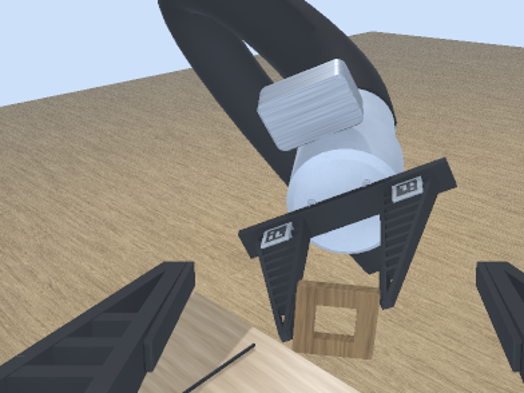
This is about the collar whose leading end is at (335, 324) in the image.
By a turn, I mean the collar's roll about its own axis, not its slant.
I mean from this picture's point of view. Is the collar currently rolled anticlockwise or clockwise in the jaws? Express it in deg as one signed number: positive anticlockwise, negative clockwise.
-28
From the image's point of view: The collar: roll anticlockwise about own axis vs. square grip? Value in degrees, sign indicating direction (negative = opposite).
-28
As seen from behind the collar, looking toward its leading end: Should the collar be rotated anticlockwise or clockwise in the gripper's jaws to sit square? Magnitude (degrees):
clockwise, 28°
